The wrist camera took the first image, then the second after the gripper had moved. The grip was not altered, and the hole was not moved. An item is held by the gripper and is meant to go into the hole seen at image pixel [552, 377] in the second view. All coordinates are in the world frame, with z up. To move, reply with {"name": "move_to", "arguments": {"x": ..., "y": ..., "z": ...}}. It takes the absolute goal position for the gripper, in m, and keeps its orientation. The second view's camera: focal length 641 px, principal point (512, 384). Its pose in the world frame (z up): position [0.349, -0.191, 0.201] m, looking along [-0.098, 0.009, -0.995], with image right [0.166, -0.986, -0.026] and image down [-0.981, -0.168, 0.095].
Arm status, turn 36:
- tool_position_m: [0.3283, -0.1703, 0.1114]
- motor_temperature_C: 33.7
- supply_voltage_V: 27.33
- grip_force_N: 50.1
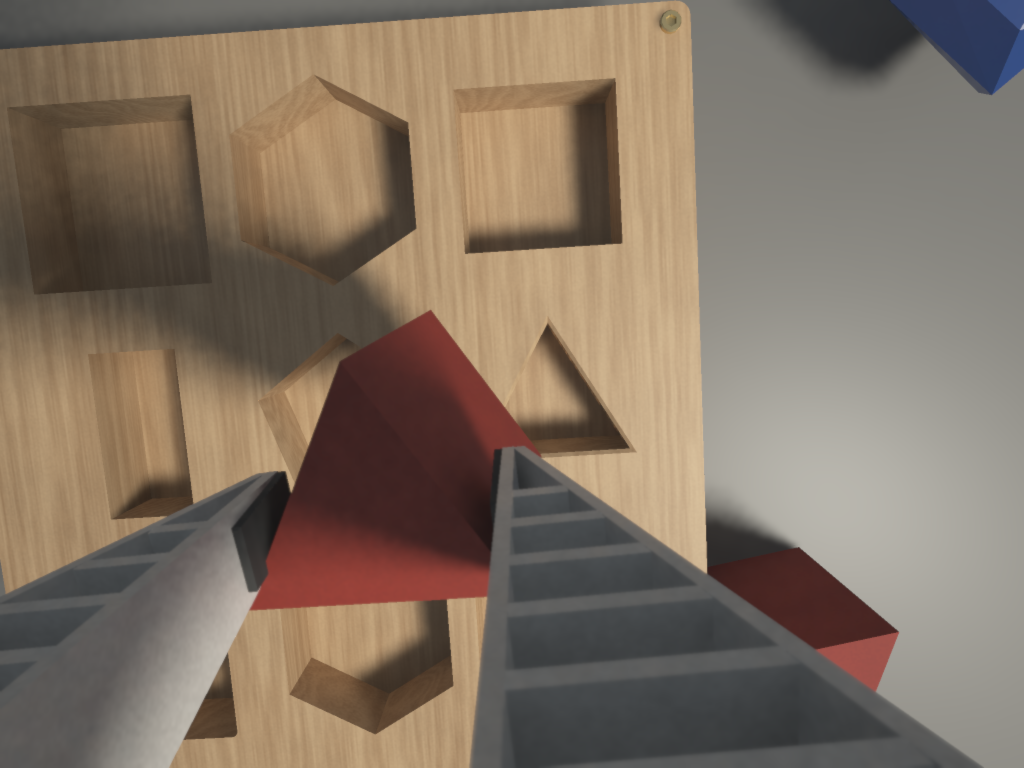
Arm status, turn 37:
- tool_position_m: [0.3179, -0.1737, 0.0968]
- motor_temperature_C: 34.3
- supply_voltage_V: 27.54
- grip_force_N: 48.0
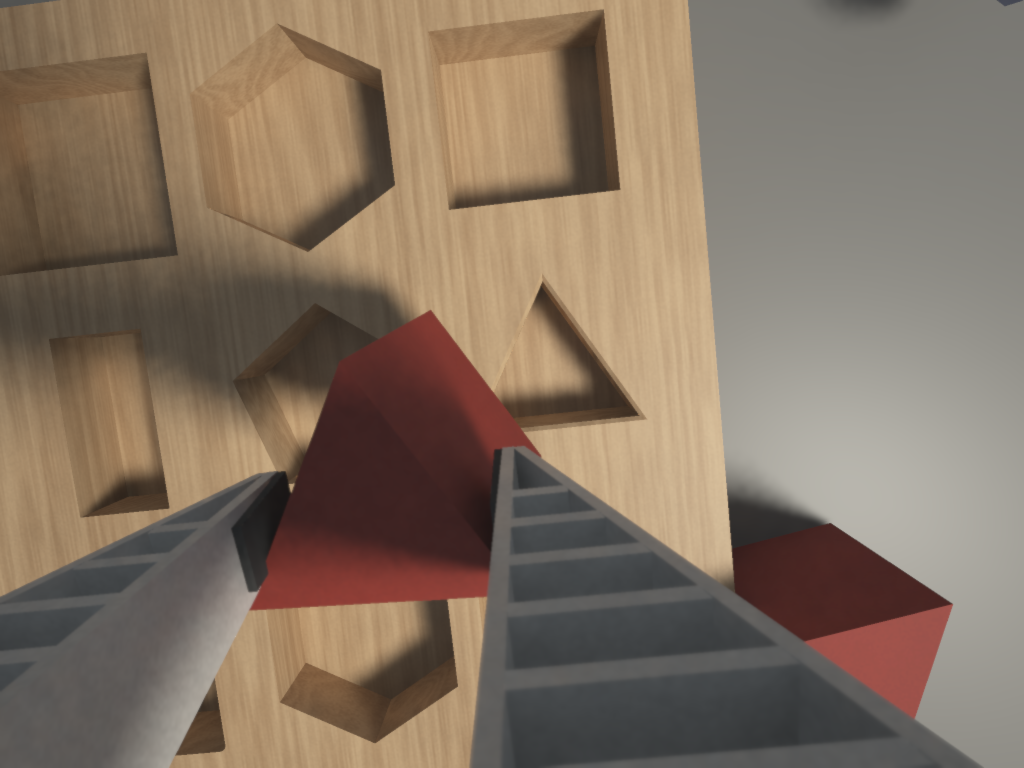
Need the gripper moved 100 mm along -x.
{"name": "move_to", "arguments": {"x": 0.2179, "y": -0.1737, "z": 0.0968}}
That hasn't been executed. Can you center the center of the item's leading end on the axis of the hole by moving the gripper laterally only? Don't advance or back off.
{"name": "move_to", "arguments": {"x": 0.3290, "y": -0.1976, "z": 0.0968}}
